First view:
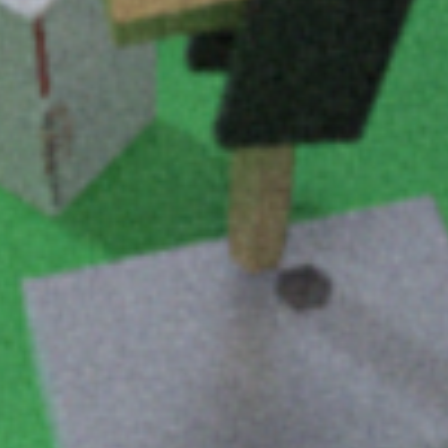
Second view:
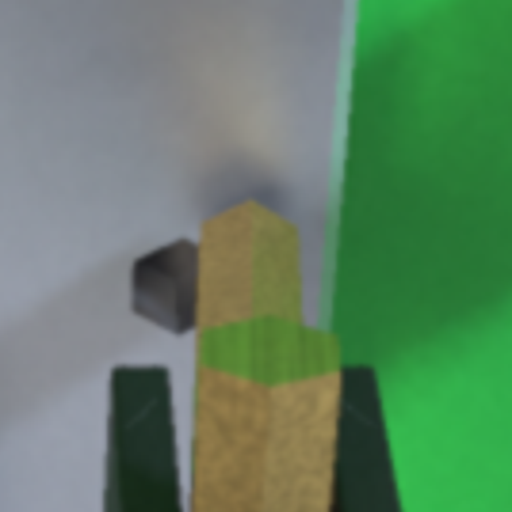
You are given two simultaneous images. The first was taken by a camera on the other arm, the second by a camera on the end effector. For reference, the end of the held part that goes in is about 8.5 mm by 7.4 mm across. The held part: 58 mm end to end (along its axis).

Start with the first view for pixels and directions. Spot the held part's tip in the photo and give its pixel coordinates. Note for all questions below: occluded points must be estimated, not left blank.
(257,251)
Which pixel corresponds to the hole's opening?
(304,287)
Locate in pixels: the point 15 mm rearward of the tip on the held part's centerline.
(261,187)
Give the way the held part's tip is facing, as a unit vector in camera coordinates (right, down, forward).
[0.02, 0.50, 0.86]
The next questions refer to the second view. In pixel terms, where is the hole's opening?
(180,287)
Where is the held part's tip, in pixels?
(247,247)
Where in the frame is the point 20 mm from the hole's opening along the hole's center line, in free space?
(189,411)
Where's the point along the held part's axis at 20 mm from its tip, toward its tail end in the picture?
(248,368)
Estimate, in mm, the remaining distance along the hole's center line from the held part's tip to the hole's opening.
4.3 mm
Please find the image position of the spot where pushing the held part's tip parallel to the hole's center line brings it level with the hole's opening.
(244,223)
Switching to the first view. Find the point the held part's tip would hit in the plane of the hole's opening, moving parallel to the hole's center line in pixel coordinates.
(255,269)
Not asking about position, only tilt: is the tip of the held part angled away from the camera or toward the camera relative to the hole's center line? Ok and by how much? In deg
3° away
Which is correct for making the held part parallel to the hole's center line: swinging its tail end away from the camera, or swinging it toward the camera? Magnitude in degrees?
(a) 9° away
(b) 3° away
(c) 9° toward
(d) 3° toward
b
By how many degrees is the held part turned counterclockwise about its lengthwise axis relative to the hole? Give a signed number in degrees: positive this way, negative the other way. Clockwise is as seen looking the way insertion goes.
0
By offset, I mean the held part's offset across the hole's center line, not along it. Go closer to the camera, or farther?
Closer.
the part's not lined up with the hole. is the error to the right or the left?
to the left
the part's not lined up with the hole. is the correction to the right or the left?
to the right
